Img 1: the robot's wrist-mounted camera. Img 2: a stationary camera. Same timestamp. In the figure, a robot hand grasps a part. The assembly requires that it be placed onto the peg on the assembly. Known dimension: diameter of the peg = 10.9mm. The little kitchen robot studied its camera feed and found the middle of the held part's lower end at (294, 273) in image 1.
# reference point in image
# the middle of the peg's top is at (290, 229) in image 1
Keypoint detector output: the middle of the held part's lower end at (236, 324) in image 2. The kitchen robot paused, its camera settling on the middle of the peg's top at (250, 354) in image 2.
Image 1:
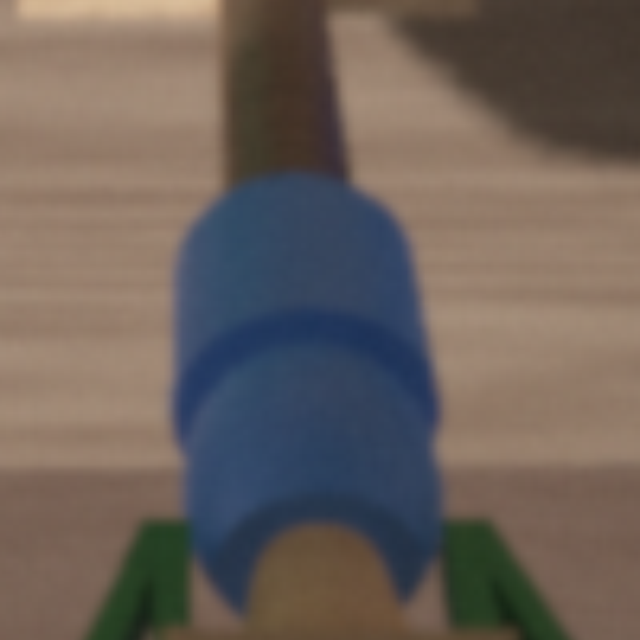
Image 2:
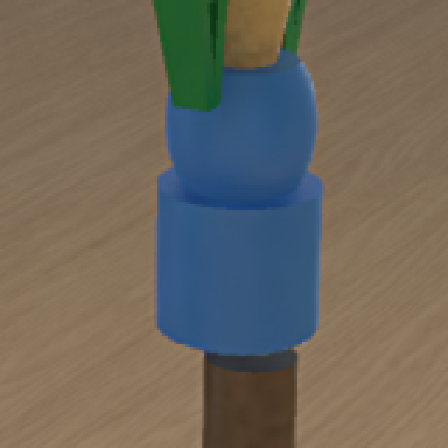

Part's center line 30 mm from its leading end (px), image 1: (316, 548)
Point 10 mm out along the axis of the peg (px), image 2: (252, 273)
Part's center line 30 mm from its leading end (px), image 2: (242, 75)
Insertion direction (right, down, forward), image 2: [0.00, 0.96, 0.27]
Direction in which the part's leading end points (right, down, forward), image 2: [0.00, 0.96, 0.26]
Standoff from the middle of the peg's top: 3.4 mm
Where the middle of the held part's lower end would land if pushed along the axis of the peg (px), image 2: (235, 351)
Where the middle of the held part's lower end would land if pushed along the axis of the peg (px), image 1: (291, 249)

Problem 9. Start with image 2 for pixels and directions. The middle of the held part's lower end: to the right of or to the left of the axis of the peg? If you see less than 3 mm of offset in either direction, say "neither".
neither

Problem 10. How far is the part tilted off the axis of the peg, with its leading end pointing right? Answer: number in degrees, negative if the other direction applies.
0

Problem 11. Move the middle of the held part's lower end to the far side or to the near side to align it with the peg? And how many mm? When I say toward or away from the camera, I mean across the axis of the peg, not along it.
Near side, 0.7 mm

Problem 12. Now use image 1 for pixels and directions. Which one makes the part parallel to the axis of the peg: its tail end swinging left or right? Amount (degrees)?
0 deg

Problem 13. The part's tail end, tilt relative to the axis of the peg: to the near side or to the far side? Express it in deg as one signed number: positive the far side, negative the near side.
0

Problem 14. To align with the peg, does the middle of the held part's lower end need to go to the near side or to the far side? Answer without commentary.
Near side

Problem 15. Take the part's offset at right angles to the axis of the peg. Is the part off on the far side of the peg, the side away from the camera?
Yes
